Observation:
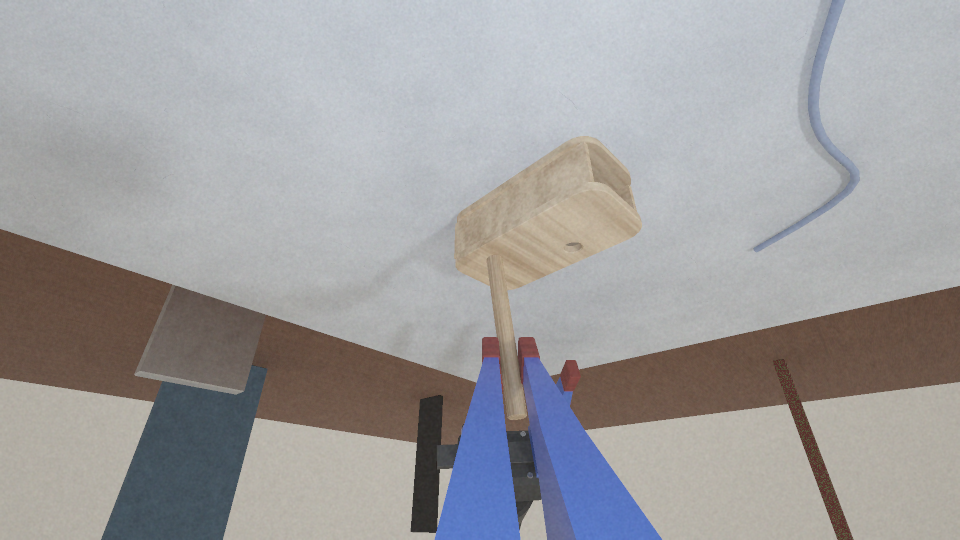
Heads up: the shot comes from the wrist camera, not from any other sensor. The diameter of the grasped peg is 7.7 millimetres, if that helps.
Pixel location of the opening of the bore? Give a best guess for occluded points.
[573, 248]
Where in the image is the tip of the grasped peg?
[494, 258]
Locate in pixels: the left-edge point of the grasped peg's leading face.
[487, 259]
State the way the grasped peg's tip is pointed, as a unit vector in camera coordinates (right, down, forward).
[-0.10, -0.84, 0.53]
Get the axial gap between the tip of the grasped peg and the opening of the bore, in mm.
10.5 mm
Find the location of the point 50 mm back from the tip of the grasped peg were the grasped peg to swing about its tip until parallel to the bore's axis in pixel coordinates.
[496, 358]
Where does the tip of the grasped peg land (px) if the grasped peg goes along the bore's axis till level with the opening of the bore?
[493, 240]
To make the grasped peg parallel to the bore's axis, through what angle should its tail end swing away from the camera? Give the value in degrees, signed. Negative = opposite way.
1
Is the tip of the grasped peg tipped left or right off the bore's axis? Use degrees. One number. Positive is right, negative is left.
-6
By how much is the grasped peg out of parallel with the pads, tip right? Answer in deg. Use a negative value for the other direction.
-6
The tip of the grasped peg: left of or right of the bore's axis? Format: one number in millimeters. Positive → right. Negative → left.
-39.1
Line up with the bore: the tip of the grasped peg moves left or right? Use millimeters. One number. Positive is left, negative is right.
-39.1
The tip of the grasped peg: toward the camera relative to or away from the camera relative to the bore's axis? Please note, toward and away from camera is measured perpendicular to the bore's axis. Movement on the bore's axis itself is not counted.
toward
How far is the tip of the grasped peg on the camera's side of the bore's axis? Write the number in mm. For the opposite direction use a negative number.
12.9
